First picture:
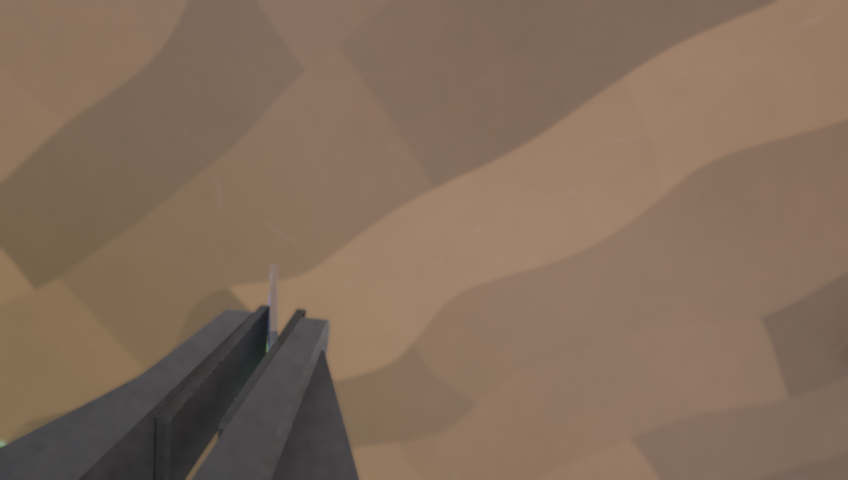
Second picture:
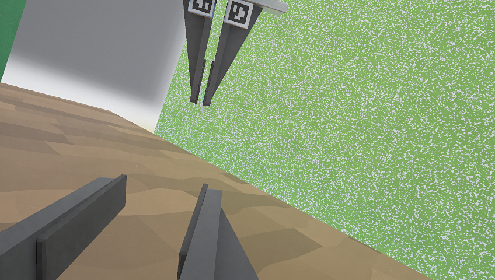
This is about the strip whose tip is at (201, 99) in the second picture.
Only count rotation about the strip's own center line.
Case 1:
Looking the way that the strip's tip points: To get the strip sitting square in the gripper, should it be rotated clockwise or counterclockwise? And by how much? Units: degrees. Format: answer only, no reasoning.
counterclockwise, 16 degrees

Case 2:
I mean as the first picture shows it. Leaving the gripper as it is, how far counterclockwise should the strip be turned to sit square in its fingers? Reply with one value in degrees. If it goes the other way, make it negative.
-16

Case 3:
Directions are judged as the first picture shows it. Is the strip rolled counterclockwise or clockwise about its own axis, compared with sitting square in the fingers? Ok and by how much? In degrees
counterclockwise, 16 degrees

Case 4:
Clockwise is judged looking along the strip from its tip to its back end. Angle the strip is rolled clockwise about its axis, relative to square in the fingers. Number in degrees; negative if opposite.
-16
